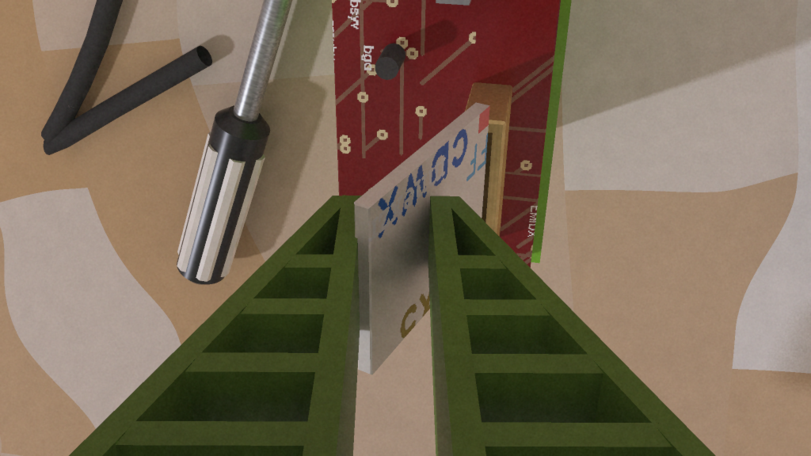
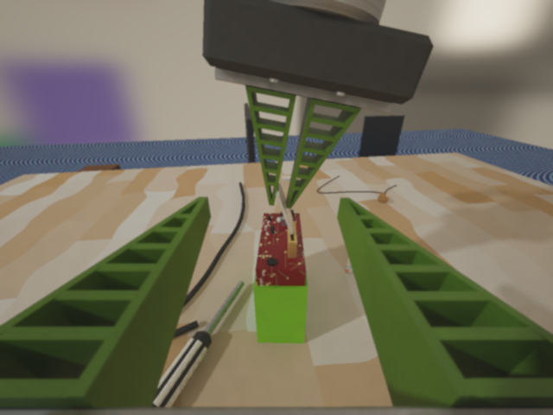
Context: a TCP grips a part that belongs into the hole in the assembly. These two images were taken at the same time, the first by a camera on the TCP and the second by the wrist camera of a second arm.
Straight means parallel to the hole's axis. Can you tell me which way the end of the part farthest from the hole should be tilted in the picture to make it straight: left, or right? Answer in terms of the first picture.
Right
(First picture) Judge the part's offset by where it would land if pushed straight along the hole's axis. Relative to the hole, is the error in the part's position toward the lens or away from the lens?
Toward the lens
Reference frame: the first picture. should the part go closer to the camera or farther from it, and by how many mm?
farther from the camera, 5.2 mm
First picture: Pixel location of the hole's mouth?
[478, 206]
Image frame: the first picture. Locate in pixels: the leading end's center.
[478, 180]
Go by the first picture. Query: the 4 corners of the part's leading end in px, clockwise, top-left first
[476, 102], [490, 105], [479, 251], [467, 247]
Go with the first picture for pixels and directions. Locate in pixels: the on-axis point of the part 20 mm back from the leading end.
[412, 245]
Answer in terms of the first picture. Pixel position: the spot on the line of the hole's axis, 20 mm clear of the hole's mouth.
[462, 283]
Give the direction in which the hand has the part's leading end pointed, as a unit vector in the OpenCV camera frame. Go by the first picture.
[0.48, -0.46, 0.75]
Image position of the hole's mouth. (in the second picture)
[292, 230]
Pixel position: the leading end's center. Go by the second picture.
[291, 225]
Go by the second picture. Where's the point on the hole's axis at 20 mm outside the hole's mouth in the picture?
[292, 207]
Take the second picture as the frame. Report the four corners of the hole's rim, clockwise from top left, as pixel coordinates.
[289, 222], [293, 222], [294, 240], [290, 240]
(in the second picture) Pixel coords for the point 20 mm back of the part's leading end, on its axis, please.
[283, 202]
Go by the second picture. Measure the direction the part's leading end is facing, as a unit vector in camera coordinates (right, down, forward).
[0.33, 0.84, 0.43]
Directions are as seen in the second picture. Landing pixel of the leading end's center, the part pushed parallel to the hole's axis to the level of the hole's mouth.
[291, 226]
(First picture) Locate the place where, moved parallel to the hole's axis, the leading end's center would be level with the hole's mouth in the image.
[479, 175]
